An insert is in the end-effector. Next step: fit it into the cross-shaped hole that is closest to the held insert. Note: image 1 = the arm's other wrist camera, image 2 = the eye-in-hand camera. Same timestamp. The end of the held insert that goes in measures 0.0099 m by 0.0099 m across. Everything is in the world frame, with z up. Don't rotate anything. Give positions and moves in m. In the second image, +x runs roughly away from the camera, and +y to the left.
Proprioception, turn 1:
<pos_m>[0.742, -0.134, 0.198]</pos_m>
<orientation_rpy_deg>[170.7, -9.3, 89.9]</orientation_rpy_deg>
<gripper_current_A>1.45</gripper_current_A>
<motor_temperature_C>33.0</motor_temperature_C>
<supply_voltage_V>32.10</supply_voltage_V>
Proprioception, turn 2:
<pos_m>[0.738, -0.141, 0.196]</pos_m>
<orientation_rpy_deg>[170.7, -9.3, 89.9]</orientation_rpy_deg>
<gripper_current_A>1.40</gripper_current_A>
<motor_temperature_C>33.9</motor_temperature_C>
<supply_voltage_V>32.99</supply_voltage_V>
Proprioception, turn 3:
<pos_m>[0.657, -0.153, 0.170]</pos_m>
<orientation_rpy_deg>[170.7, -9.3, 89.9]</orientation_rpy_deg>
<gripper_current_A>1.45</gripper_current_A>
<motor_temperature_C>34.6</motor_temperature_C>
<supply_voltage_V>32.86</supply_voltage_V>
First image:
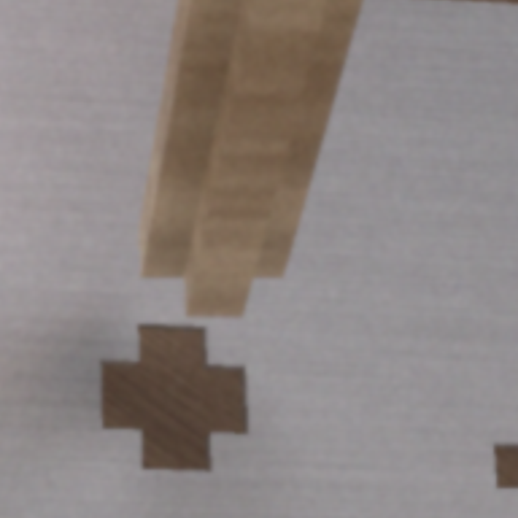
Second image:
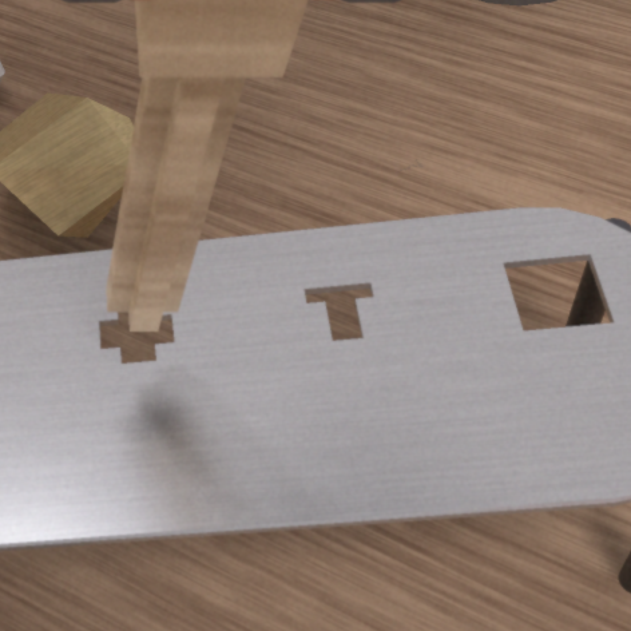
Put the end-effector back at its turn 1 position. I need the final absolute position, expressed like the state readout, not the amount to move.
[0.742, -0.134, 0.198]
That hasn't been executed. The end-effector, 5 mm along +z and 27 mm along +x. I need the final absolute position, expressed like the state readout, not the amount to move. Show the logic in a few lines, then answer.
Now at [0.657, -0.153, 0.170]
Move by [0.027, 0.000, 0.005]
x: 0.657 + 0.027 = 0.684
y: -0.153 + 0.000 = -0.153
z: 0.170 + 0.005 = 0.175
Answer: [0.684, -0.153, 0.175]
